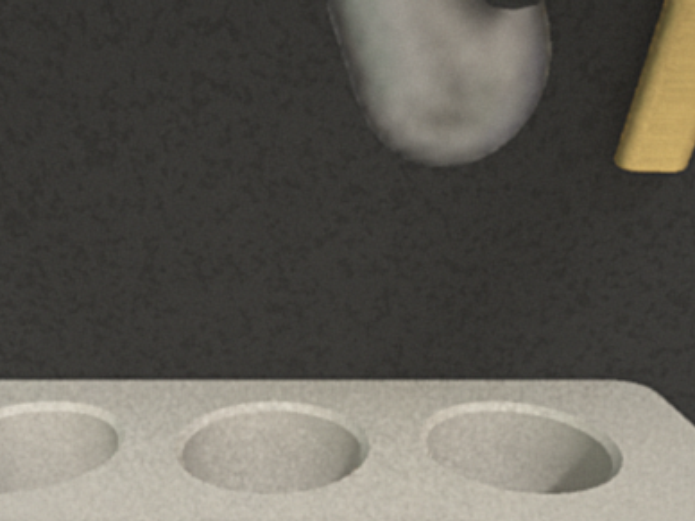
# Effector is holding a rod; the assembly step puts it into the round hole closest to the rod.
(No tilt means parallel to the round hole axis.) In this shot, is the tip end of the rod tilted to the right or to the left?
It's tilted to the right.
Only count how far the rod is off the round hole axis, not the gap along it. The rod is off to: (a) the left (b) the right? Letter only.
a
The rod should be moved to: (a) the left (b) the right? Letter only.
b
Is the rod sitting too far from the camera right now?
Yes
